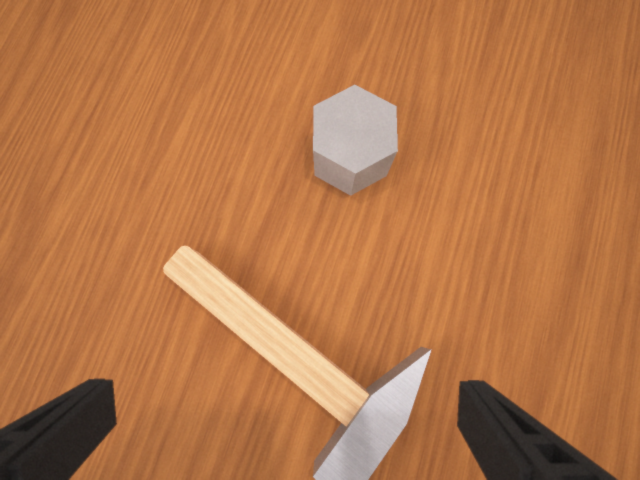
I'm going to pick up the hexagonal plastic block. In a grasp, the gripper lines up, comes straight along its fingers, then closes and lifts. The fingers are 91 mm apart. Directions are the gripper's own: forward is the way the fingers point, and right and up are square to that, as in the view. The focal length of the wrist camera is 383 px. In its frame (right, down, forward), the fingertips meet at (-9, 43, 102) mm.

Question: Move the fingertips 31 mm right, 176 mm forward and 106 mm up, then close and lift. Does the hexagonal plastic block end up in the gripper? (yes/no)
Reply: yes

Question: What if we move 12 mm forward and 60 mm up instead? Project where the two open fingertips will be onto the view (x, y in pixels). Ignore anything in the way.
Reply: (122, 174) and (453, 174)

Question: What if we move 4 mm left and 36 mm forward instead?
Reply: (158, 345) and (411, 346)

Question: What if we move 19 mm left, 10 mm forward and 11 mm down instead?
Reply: (75, 415) and (380, 417)

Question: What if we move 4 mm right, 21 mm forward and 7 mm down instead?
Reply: (163, 385) and (445, 386)

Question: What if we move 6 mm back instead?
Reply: (102, 415) and (466, 417)

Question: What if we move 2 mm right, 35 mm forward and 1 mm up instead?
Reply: (173, 342) and (428, 343)

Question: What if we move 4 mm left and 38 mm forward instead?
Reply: (159, 342) and (408, 343)
